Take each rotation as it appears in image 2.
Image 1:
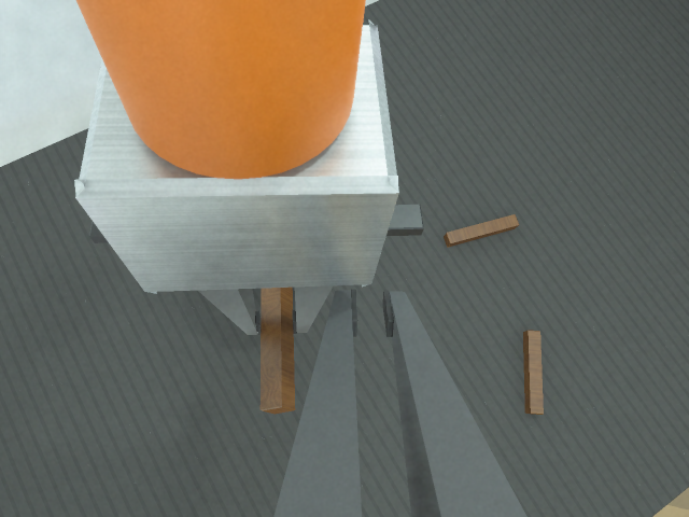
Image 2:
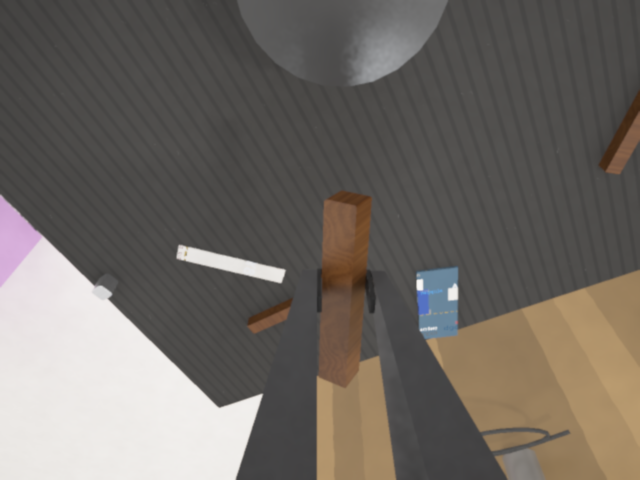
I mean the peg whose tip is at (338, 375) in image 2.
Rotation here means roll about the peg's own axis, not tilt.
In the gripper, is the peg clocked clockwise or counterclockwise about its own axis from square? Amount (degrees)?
clockwise, 30.1 degrees
